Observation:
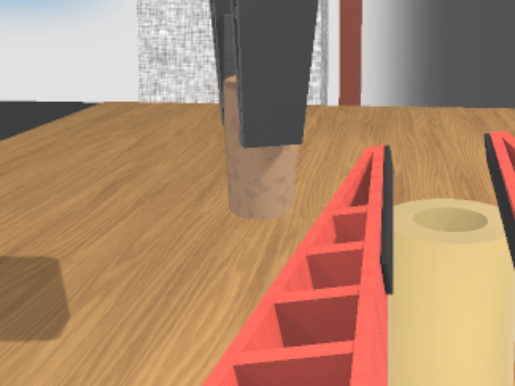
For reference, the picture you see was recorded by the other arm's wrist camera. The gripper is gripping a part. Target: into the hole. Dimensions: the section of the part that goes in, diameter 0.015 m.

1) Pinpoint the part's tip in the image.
(260, 205)

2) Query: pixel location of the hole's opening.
(450, 219)

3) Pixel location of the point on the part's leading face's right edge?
(292, 207)

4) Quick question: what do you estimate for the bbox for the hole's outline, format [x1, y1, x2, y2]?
[412, 207, 487, 232]

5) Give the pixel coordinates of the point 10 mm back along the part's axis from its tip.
(261, 161)

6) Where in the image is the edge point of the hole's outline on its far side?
(445, 207)

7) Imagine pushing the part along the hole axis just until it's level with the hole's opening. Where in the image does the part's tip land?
(261, 215)

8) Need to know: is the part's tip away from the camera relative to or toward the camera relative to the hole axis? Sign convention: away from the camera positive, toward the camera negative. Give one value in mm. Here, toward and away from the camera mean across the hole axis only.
3

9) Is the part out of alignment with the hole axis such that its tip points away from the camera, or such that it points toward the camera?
Away

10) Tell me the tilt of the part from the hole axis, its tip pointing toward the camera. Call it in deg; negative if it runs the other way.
-7
